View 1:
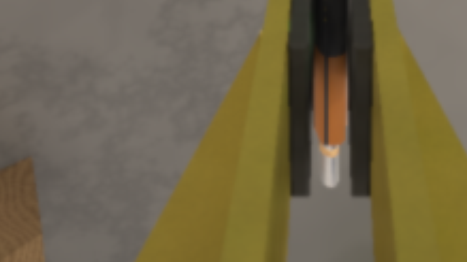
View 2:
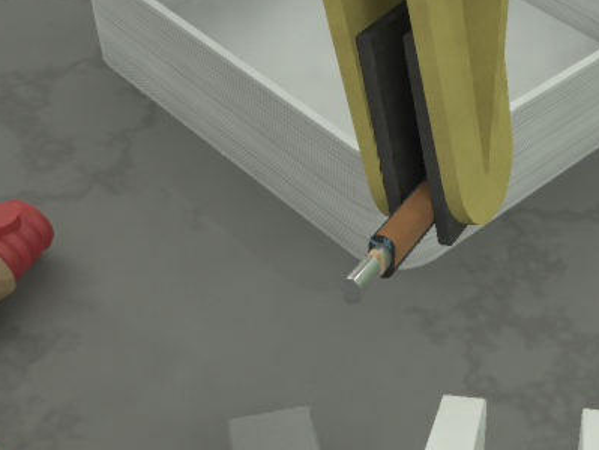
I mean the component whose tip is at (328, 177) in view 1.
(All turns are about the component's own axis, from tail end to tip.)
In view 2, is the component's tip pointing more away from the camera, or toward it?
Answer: toward
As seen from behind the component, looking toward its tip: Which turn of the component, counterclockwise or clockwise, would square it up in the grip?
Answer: clockwise
